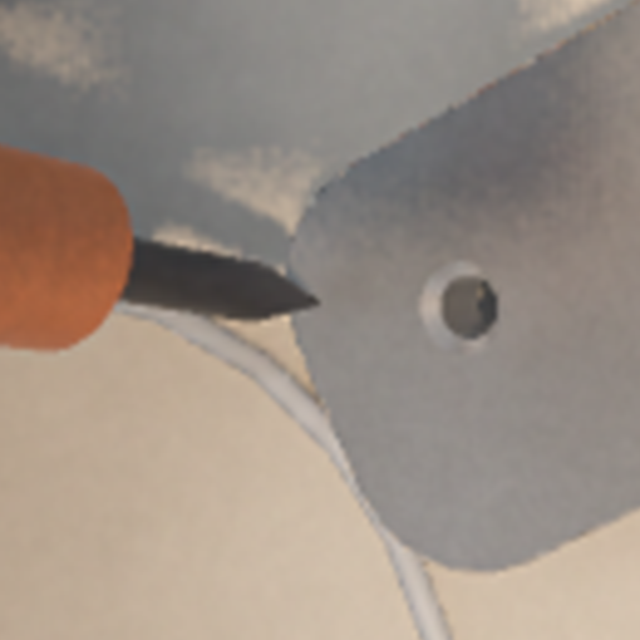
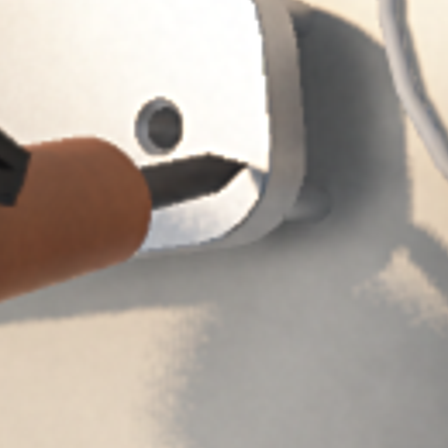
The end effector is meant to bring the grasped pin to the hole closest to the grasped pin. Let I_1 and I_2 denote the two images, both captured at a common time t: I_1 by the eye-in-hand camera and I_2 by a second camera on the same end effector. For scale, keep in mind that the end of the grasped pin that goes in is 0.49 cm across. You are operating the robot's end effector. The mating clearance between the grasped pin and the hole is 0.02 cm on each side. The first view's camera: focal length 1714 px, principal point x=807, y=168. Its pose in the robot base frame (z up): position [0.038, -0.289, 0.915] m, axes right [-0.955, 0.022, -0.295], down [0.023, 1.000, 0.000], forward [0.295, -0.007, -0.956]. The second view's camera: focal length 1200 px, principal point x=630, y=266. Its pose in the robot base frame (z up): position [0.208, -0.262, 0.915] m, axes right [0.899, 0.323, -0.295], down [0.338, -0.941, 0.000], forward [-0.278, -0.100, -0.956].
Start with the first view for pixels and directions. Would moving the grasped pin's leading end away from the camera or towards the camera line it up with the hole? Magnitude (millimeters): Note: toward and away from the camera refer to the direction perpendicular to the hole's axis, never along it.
towards, 14 mm

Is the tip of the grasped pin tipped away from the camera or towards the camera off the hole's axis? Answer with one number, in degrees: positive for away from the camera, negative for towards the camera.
-5

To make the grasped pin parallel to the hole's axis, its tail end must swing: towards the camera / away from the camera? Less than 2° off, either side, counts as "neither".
towards

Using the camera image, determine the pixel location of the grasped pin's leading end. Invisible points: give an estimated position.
x=315, y=303

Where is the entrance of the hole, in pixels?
x=462, y=308

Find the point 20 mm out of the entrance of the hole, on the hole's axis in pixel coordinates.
x=324, y=330

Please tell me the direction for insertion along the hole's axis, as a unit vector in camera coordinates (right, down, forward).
[0.29, 0.00, 0.96]

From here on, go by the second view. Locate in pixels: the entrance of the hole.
x=159, y=127

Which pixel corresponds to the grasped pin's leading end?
x=245, y=164

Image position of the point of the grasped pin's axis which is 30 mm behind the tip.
x=76, y=206

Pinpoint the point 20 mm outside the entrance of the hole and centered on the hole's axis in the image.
x=36, y=106

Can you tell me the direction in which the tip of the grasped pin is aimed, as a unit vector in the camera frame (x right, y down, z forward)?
[0.25, -0.22, 0.94]

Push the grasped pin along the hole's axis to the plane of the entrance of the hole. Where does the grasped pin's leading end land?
x=246, y=164

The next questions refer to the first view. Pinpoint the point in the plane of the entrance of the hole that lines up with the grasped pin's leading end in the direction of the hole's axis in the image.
x=317, y=302

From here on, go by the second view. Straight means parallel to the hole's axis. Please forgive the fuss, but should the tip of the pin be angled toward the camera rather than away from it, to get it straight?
Yes

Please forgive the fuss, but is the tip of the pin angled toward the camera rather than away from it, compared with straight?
No
